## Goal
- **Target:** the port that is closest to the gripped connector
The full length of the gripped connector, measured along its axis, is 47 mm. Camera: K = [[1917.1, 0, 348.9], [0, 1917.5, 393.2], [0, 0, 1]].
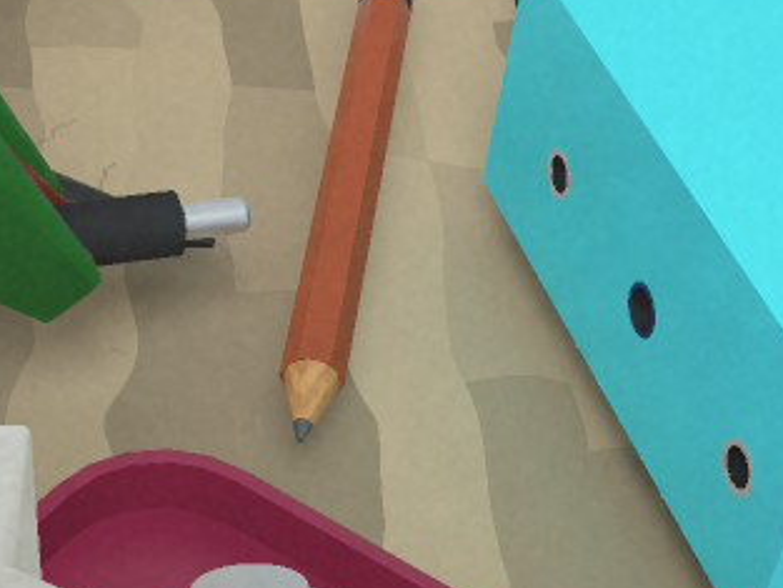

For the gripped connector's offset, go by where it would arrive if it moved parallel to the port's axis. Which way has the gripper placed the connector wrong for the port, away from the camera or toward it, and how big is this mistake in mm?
Away from the camera, 3 mm.
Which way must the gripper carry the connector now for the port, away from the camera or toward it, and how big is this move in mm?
Toward the camera, 3 mm.
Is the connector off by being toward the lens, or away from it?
Away from the lens, 3 mm.
